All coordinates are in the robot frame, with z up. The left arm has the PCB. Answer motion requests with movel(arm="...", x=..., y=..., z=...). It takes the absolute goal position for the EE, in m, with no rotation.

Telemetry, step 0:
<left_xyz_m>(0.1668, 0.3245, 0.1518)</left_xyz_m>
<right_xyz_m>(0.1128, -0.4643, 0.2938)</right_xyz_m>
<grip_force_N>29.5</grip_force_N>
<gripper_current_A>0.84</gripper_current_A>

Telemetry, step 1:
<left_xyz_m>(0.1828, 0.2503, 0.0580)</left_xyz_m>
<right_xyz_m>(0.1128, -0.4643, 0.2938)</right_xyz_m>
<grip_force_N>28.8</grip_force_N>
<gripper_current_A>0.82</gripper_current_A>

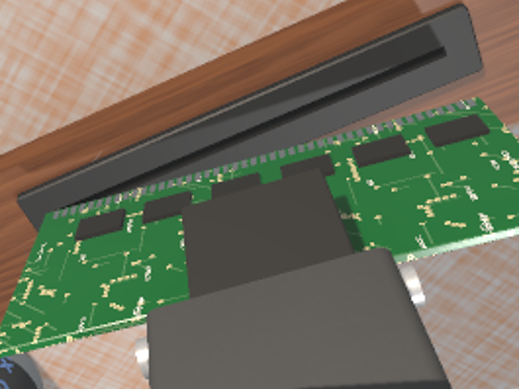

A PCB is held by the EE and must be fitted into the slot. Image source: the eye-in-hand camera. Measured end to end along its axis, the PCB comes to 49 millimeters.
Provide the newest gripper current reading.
0.82 A
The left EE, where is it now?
(0.1828, 0.2503, 0.0580)
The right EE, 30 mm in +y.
movel(arm="right", x=0.1128, y=-0.4343, z=0.2938)
